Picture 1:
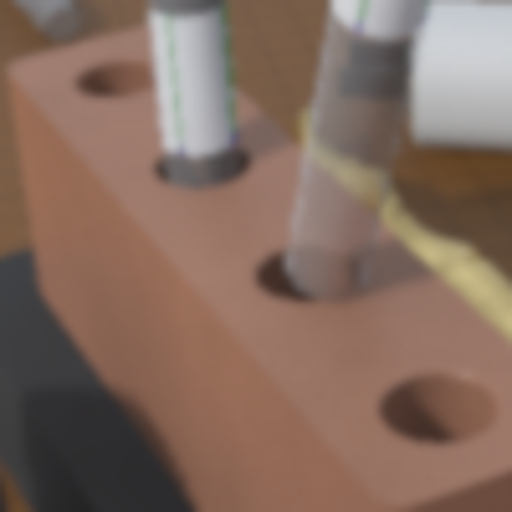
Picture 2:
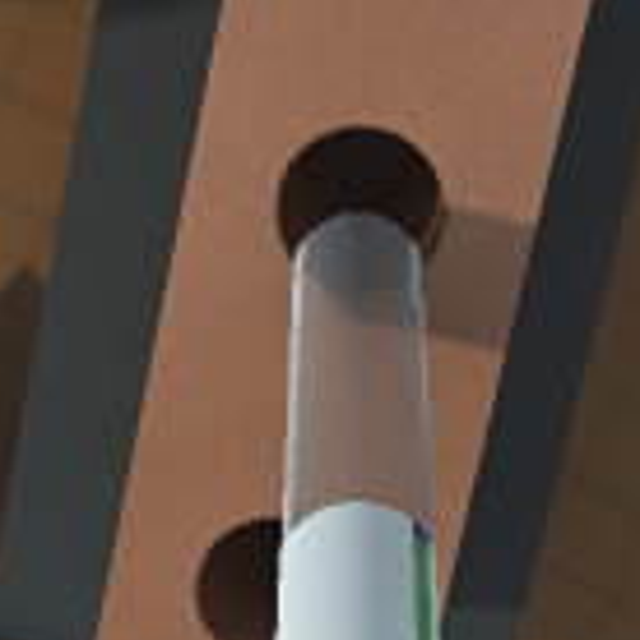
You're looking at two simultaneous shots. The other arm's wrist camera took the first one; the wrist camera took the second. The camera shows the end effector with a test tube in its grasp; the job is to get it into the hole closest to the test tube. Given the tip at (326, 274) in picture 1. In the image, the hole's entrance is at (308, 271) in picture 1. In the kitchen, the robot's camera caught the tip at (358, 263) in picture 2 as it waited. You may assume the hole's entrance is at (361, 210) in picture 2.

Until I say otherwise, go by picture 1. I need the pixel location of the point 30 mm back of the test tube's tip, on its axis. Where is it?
(369, 62)

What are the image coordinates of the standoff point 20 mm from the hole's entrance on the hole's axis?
(298, 111)

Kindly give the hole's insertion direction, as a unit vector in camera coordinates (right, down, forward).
[0.04, 0.75, 0.66]

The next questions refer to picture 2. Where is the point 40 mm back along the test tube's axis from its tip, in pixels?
(358, 600)

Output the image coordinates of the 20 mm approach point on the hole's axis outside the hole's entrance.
(361, 269)

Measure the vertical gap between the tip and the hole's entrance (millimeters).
1.3 mm

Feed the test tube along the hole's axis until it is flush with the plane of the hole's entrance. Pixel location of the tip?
(358, 260)

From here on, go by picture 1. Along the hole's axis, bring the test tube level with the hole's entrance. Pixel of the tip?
(326, 284)

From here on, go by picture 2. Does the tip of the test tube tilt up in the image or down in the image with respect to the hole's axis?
Up

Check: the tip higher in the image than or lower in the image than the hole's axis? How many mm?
Lower, 3.6 mm

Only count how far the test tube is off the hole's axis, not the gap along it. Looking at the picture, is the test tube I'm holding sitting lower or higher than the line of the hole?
lower

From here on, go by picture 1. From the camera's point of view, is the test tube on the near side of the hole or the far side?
The near side.

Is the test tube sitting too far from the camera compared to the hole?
No

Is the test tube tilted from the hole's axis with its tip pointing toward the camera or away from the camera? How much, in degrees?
Away, 14°

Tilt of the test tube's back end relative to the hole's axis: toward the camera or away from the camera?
Toward

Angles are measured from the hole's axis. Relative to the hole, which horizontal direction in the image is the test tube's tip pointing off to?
Left

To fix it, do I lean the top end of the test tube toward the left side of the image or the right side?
Left side
